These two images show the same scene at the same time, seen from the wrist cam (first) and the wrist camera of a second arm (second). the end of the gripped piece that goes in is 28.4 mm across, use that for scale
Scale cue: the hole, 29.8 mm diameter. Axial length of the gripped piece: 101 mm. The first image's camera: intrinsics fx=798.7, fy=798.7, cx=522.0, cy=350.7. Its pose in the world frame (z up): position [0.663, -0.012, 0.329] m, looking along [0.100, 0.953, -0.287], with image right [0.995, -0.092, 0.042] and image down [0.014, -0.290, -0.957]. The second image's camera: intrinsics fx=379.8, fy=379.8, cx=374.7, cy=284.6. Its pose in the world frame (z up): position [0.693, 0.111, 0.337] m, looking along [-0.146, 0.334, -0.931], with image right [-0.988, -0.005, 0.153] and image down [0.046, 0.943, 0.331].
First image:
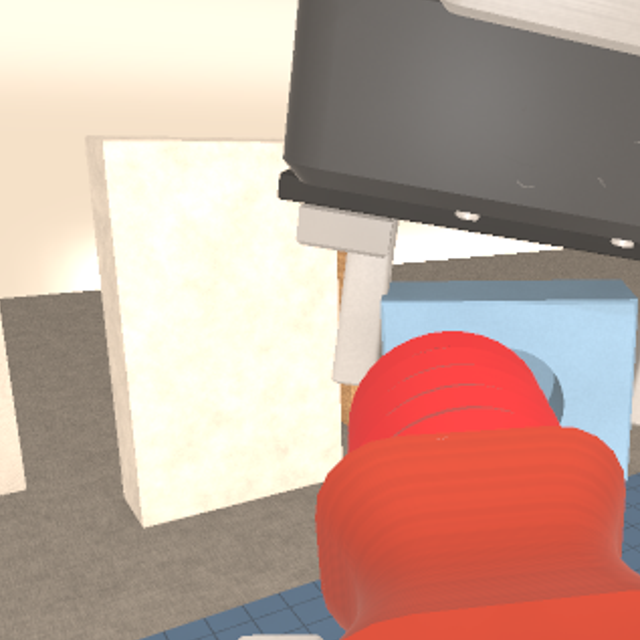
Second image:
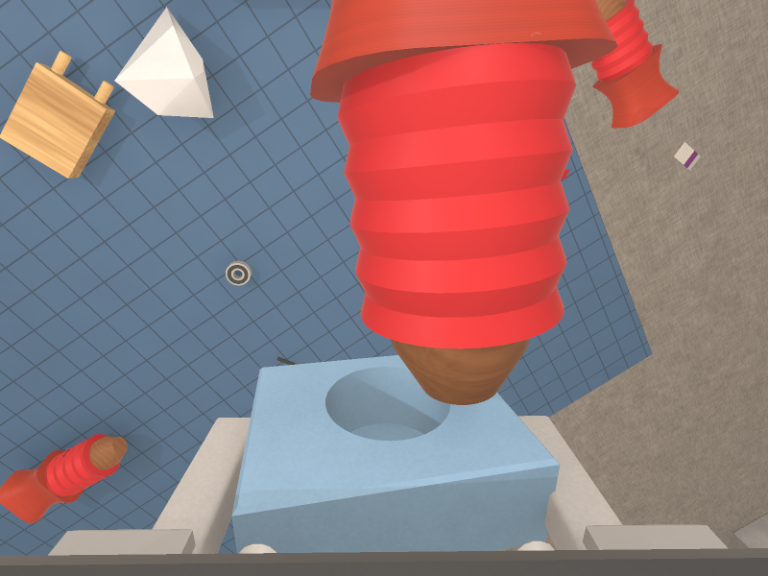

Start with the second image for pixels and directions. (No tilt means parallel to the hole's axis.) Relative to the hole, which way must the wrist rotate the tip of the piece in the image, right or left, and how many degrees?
Left, 6 degrees
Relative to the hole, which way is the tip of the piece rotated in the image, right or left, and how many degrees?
Right, 6 degrees
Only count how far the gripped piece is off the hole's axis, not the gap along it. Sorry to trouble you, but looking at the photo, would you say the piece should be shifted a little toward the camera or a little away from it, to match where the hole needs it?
away
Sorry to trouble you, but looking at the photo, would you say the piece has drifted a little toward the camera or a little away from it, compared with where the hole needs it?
toward
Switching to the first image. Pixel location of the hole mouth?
(502, 406)
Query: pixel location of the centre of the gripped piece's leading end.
(440, 389)
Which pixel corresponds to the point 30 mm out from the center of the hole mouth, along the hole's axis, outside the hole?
(512, 464)
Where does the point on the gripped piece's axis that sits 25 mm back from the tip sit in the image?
(452, 437)
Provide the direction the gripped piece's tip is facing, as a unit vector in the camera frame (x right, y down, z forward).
[-0.18, -0.34, 0.92]
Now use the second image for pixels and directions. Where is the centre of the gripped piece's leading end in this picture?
(459, 382)
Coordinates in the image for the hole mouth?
(387, 398)
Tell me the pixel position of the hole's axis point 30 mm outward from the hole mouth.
(388, 278)
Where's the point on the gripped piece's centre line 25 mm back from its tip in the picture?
(455, 274)
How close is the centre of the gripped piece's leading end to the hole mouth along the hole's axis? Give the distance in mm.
7.5 mm
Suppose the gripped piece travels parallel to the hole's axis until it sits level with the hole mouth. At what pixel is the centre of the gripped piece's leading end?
(457, 410)
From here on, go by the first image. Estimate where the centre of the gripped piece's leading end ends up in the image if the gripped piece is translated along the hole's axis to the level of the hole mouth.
(440, 377)
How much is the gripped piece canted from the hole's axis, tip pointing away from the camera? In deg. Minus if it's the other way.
-2
